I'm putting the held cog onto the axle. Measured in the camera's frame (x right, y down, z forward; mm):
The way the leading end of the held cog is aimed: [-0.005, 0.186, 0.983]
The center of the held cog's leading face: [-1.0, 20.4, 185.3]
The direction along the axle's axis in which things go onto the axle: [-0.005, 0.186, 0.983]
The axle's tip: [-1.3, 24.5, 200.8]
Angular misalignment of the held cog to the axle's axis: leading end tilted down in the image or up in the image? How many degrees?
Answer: 0°

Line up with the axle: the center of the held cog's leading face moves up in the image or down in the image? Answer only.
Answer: Down

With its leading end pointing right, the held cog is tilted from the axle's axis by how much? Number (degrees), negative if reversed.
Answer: 0
